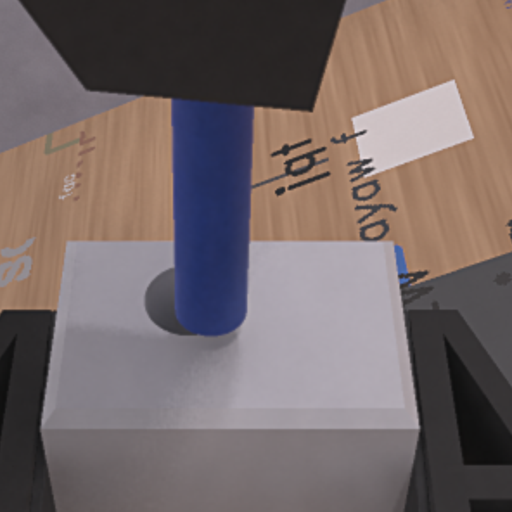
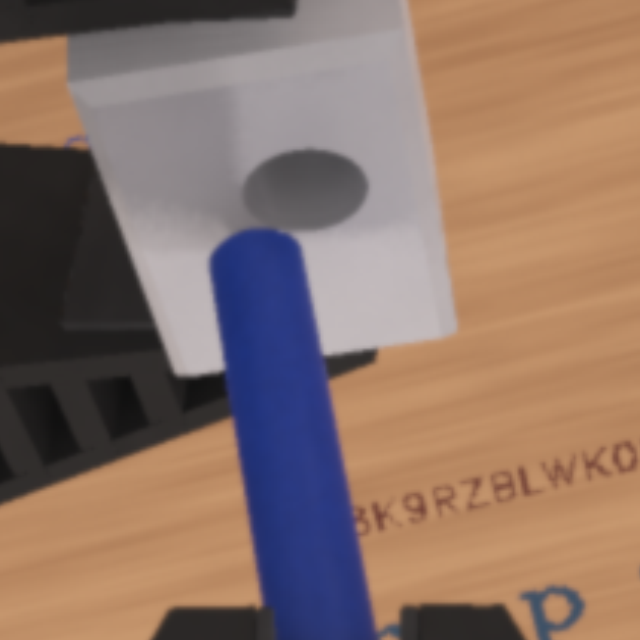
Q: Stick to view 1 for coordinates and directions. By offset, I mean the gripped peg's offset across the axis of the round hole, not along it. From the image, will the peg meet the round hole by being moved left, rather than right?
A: Yes
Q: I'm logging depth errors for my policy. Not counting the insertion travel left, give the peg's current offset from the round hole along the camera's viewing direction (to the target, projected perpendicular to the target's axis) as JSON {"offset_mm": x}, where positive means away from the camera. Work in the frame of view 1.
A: {"offset_mm": -4}
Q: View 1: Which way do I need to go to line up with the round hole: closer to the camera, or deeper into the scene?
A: Deeper into the scene.
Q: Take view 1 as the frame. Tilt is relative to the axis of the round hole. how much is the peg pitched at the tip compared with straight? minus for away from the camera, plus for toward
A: +4.9°
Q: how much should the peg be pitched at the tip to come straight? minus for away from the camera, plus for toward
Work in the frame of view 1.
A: -4.9°
